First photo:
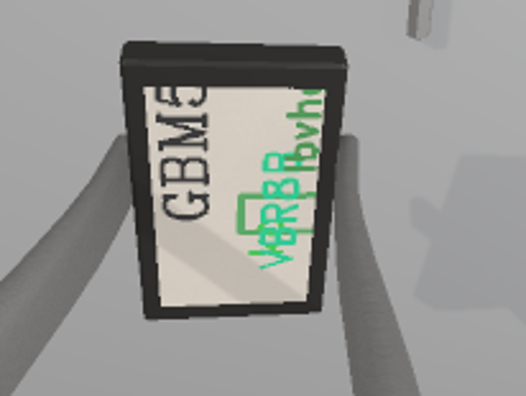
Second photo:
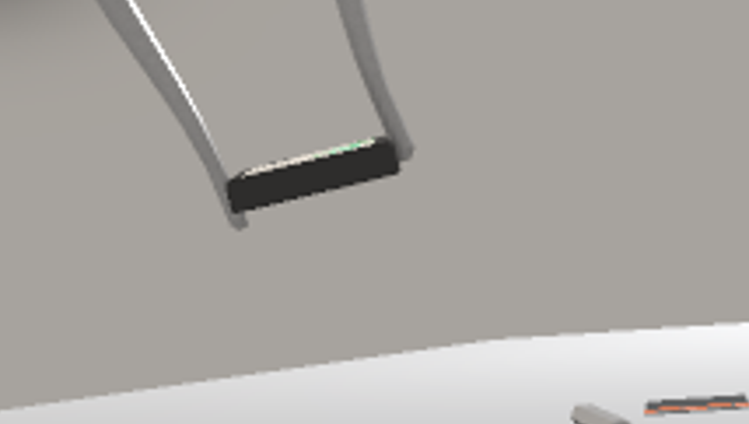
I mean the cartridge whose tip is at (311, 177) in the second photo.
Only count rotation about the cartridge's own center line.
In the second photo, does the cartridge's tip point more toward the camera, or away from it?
Toward
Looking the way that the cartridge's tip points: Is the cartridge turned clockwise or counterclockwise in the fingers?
Counterclockwise
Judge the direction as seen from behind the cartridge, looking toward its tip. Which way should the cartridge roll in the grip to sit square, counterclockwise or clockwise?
Clockwise
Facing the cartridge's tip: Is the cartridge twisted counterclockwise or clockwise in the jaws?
Clockwise
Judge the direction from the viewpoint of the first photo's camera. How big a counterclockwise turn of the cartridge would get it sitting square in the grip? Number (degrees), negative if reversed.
-9
